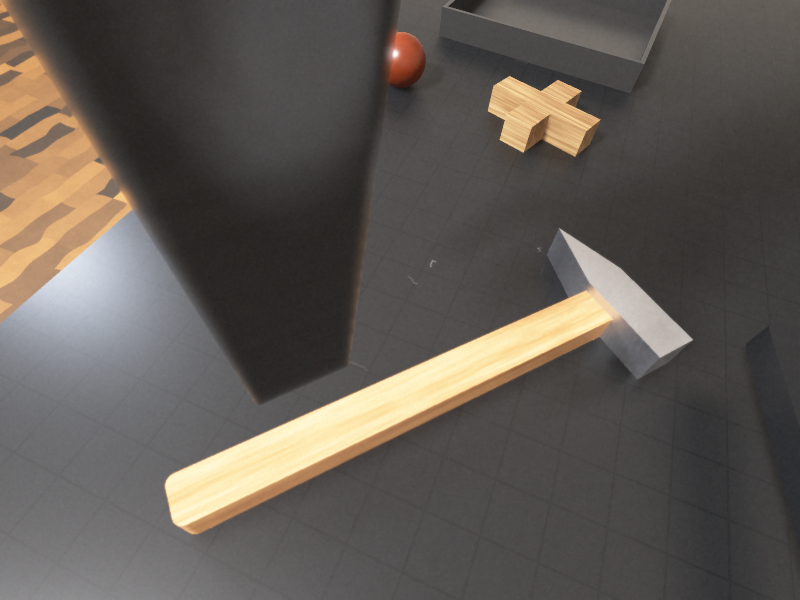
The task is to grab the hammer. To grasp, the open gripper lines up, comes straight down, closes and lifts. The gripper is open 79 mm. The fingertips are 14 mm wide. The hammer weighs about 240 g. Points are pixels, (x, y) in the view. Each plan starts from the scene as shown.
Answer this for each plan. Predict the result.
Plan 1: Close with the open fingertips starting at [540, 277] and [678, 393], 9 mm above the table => It's held firmly, and lifts cleanly.
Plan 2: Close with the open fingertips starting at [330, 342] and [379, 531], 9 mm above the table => It swings in the fingers, since they grip too far from its center of mass.
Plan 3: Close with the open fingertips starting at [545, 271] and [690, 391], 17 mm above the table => It slips out as the fingers close.
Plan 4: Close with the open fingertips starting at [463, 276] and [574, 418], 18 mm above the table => The fingers miss it, and close on air.
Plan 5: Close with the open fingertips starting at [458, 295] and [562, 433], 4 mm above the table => It's held firmly, and lifts cleanly.
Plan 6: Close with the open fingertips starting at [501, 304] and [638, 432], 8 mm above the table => It's held firmly, and lifts cleanly.
